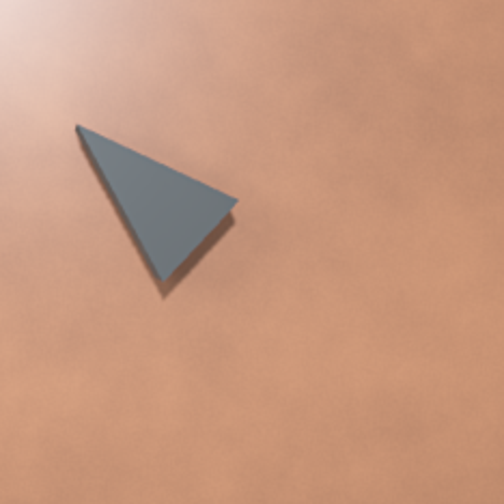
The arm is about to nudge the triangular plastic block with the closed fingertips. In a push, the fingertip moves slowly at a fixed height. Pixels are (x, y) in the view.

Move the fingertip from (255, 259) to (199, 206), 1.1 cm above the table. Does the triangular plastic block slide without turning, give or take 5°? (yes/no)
no
